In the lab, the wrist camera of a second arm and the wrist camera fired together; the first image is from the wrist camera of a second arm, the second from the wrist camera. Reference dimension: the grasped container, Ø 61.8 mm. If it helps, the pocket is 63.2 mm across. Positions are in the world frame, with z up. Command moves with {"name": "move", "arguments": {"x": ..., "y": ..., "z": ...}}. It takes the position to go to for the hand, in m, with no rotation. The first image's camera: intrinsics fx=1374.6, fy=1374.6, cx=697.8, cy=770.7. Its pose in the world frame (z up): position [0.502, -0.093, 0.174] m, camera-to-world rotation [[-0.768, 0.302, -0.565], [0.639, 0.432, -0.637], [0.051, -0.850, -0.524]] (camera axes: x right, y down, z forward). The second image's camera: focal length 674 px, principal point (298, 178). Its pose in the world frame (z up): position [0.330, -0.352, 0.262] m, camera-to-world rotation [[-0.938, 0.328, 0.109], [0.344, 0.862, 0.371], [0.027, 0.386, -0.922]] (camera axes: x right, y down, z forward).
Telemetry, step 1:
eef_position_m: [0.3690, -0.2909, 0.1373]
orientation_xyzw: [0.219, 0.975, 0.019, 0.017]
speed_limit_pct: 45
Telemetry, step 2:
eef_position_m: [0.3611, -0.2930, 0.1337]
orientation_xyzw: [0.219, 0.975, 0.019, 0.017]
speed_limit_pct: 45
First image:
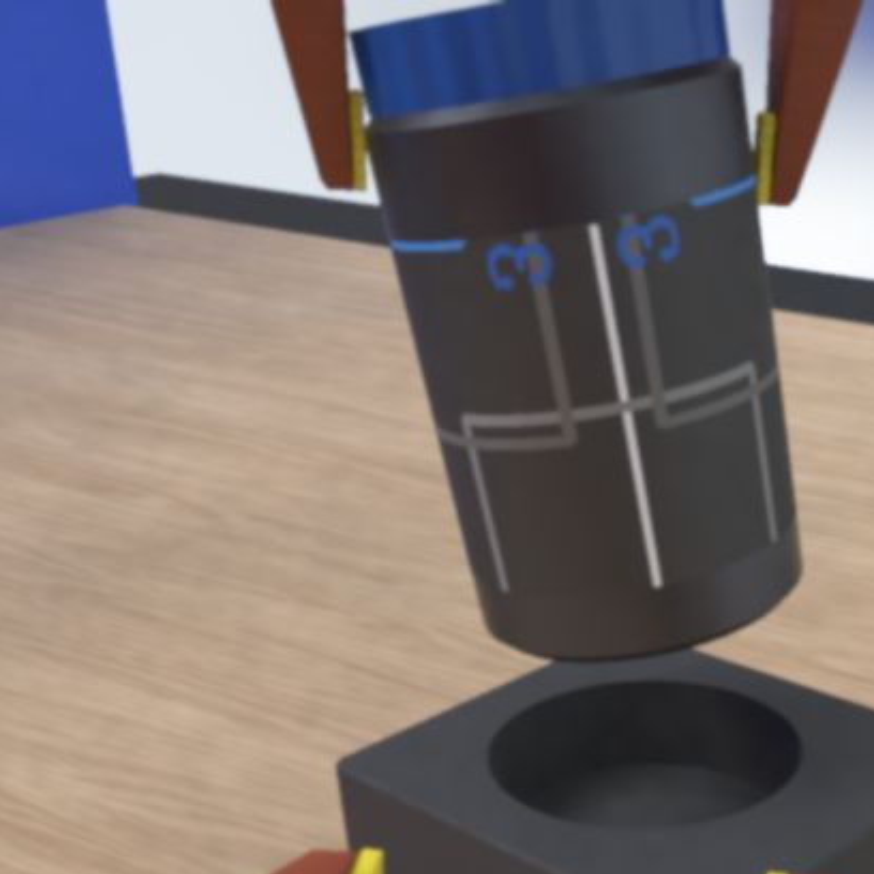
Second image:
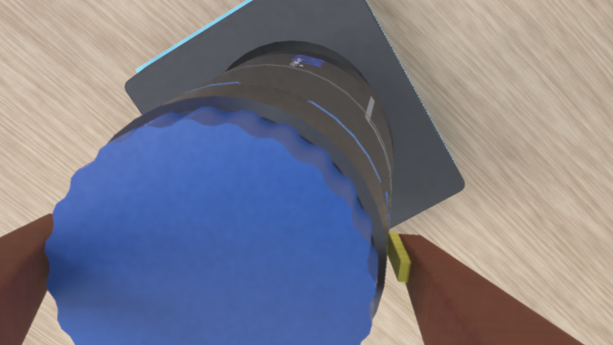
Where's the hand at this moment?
[0.3611, -0.2930, 0.1337]
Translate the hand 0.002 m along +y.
{"name": "move", "arguments": {"x": 0.3611, "y": -0.2910, "z": 0.1337}}
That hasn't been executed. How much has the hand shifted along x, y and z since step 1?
[-0.0079, -0.0021, -0.0036]
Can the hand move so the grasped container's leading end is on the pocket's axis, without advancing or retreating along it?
{"name": "move", "arguments": {"x": 0.3630, "y": -0.2915, "z": 0.1338}}
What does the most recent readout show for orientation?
[0.219, 0.975, 0.019, 0.017]
